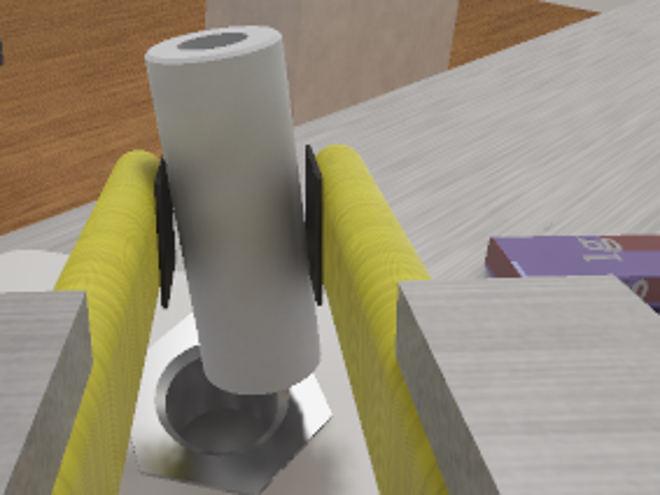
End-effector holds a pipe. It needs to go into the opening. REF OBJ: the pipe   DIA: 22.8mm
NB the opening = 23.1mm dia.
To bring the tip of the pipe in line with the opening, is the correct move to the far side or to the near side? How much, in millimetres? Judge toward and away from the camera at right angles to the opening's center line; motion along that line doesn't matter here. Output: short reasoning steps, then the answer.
Leading end at [262, 358], opening at [221, 394]
Gap along the axis ≈ 11.3 mm
Pushed straight in, it lands at [262, 392]
Its miss has a component of 0.9 px to the far side
Scale that way ≈ 4.26 px/mm
Offset = 0.9 / 4.26 = 0.2 mm
So: 0.2 mm to the near side
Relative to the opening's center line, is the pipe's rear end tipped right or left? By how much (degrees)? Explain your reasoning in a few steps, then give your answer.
Leading end at [262, 358]
50 mm back along its center line: [223, 109]
If it were straight, that would be at [261, 159]
The difference has a component of 35.1 px left
At about 6.25 px/mm, that's 35.1 / 6.25 = 5.6 mm
Its rear end leans asin(5.6 / 50) = 6° that way, so its leading end points right
So: 6° left
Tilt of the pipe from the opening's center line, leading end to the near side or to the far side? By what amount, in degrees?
21° to the near side
